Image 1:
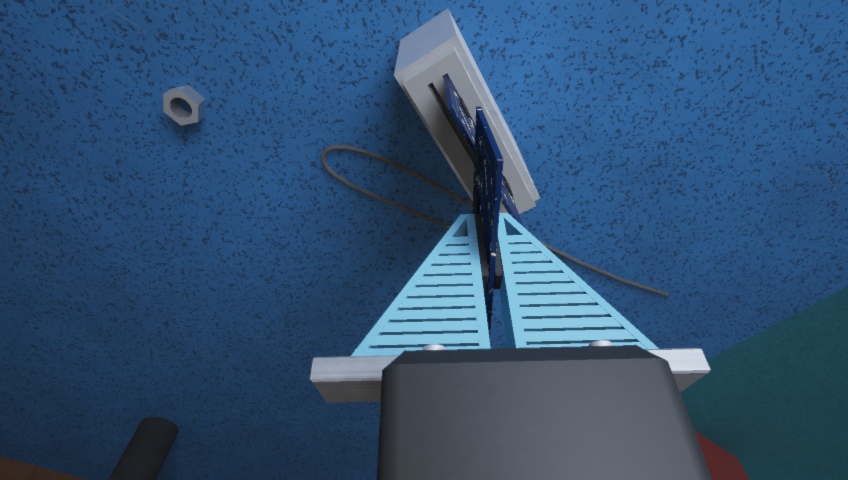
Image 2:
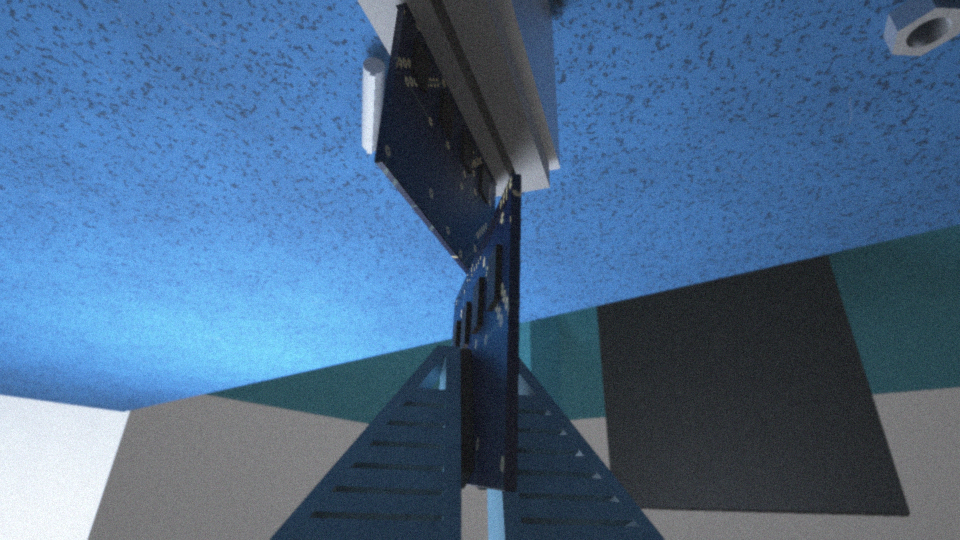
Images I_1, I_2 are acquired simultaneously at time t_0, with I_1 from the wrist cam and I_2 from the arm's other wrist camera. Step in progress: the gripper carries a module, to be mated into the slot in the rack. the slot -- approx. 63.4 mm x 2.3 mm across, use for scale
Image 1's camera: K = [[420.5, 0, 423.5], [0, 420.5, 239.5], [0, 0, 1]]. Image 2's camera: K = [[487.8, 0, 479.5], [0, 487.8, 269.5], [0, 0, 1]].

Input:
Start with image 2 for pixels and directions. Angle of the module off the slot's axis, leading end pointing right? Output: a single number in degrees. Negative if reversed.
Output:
1.0

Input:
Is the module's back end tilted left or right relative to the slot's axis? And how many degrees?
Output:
left, 1.0°

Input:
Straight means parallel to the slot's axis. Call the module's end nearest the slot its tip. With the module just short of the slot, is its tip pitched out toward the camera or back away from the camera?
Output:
Out toward the camera

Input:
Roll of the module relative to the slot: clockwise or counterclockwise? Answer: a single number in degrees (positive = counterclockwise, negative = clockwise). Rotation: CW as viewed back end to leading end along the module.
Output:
-29.2

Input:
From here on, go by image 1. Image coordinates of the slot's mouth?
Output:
(466, 145)

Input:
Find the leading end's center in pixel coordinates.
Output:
(475, 192)

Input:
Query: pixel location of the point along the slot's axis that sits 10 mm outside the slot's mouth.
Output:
(467, 155)

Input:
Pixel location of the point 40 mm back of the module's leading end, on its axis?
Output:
(490, 255)

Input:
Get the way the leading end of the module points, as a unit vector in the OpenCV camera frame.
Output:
[-0.01, -0.55, 0.84]

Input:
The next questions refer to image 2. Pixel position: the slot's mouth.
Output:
(483, 108)

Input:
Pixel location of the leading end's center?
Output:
(479, 255)

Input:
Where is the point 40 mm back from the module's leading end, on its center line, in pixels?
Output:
(468, 456)

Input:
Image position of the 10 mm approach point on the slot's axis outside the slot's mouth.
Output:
(482, 140)

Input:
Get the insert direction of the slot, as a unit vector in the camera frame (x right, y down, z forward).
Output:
[0.03, -0.90, 0.44]

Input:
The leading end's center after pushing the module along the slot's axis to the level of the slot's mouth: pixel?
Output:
(483, 108)

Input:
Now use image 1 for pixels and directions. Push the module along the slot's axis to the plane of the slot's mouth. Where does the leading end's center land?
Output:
(465, 145)

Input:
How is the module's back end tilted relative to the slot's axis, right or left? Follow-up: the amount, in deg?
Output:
right, 1.1°

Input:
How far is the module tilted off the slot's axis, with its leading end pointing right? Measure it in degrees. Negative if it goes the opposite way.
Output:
-1.1
